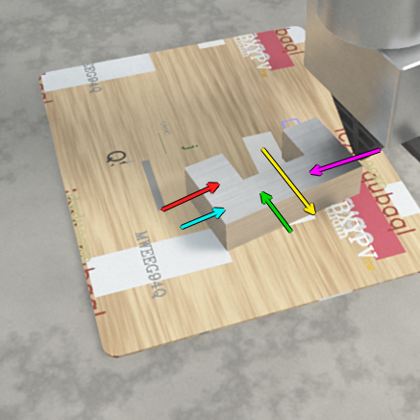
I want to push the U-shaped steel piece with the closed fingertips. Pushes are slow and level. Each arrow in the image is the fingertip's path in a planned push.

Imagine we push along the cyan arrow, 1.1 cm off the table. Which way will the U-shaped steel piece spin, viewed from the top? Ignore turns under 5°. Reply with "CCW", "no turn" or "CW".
no turn

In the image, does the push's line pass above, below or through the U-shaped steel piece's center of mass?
Through it

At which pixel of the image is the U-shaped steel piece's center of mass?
[277, 184]

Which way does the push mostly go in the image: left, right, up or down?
right

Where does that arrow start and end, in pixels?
From [182, 227] to [222, 210]
